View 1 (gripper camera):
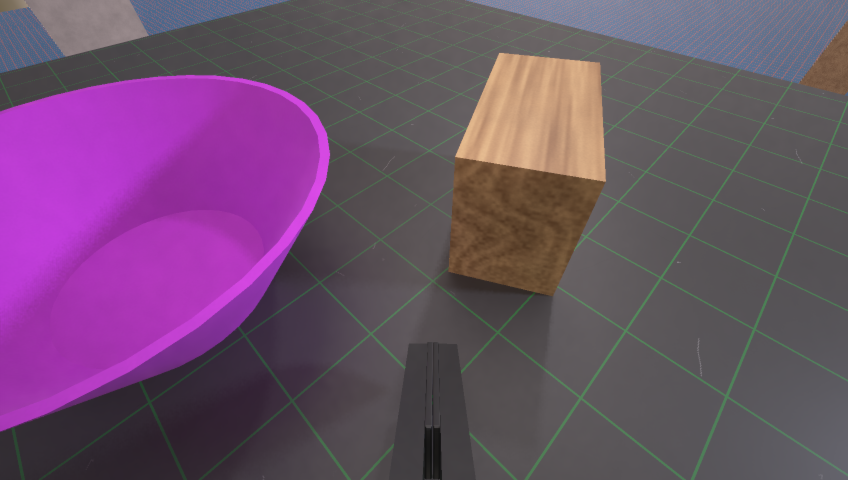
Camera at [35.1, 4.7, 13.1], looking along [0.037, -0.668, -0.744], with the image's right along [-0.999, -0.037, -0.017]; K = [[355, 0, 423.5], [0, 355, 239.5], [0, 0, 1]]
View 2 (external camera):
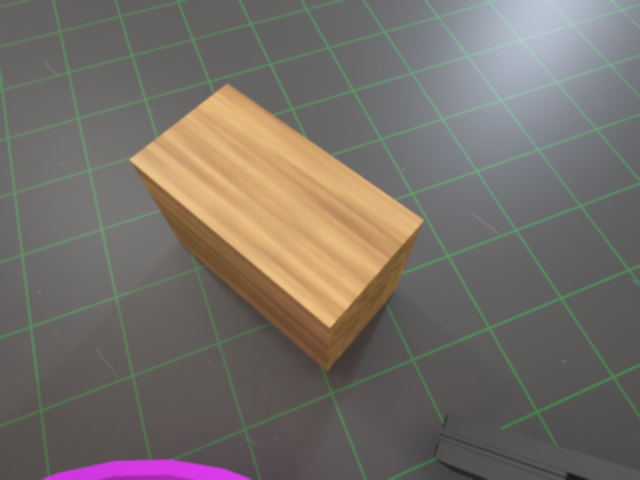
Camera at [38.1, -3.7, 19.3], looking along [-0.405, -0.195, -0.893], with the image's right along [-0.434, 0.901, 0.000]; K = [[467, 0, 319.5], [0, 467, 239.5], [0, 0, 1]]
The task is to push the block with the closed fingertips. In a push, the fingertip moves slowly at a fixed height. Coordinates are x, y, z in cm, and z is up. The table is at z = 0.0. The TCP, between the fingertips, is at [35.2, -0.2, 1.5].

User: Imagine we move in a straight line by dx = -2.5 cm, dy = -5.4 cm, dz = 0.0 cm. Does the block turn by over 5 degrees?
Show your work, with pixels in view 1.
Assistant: The push goes from [432, 360] to [492, 241].
In view 1, it goes mostly up.
The center of mass is at [524, 166]. Projected to the push's height, it's at [518, 193].
The push's line passes through the center of mass.
Pushing up, through the center of mass, slides it with almost no turn.
Answer: No.
